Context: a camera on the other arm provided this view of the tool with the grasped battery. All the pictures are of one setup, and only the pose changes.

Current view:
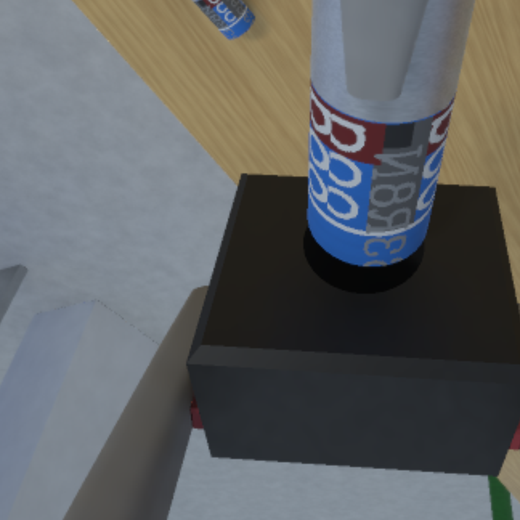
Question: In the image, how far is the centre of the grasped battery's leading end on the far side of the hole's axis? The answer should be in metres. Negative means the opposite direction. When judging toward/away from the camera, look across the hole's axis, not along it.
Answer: -0.0019
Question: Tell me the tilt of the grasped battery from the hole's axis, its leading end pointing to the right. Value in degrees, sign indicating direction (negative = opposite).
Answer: -2
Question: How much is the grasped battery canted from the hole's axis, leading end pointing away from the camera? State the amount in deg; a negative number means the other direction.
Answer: 1

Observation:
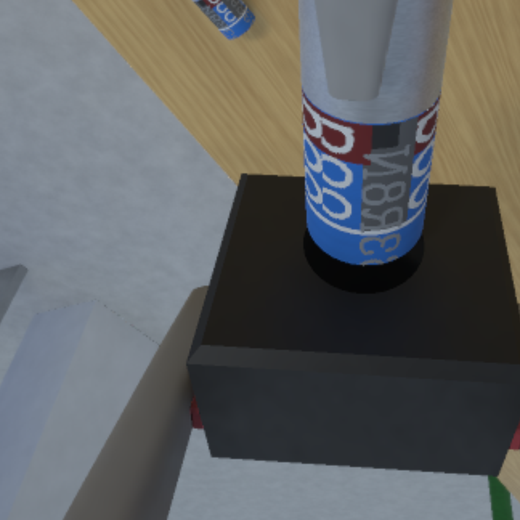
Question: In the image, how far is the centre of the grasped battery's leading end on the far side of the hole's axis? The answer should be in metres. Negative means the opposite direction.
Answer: 0.0000
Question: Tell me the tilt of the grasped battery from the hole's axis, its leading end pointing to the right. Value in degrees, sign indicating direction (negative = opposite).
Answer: 0
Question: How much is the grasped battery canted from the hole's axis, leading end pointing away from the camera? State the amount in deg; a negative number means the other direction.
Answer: 0

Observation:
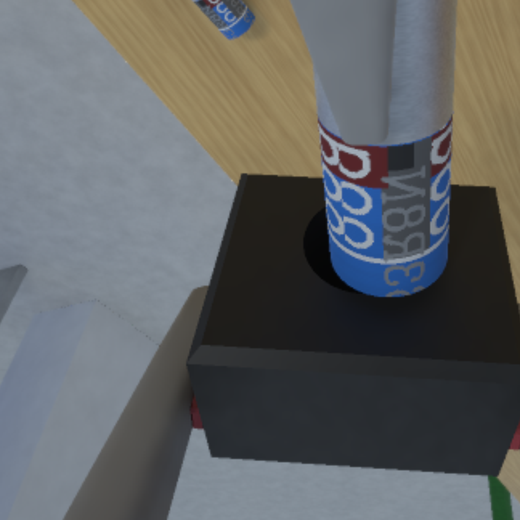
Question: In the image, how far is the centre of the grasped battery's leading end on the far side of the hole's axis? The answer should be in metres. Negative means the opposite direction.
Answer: -0.0029
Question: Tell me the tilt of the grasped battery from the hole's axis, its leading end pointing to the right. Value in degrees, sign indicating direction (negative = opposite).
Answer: 5
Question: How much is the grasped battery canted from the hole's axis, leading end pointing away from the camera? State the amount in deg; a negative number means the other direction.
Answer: -6

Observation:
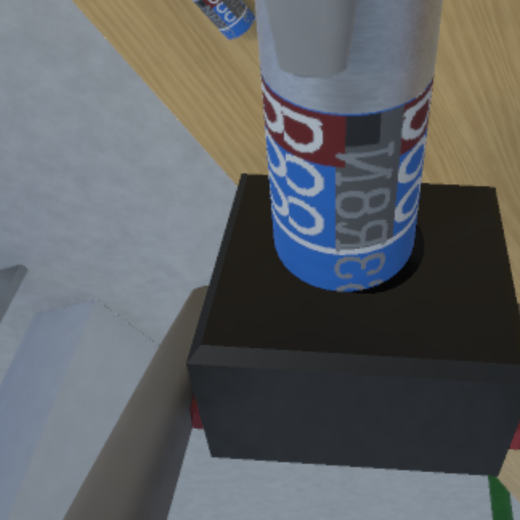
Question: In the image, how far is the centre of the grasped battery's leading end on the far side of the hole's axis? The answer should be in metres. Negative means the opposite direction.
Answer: -0.0117
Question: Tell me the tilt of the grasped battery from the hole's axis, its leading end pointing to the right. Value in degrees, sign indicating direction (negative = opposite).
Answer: 0
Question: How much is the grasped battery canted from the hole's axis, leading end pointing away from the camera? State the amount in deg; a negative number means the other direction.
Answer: -1

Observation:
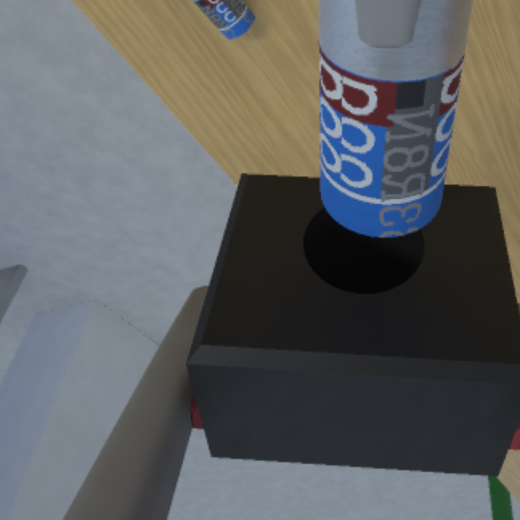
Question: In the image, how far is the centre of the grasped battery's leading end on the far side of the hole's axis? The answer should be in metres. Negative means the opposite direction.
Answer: 0.0002
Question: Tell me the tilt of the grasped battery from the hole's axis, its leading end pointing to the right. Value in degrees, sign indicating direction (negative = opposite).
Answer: 0
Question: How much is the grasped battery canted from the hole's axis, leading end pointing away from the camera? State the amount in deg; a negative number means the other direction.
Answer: 0
